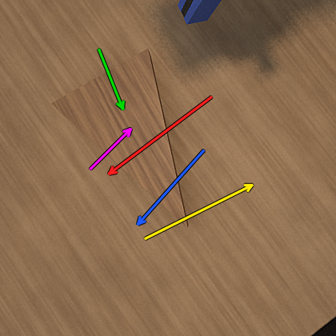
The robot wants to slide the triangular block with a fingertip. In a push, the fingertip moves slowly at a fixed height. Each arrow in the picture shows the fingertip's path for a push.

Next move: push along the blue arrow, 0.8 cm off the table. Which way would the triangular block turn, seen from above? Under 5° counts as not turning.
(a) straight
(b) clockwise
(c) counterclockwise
b
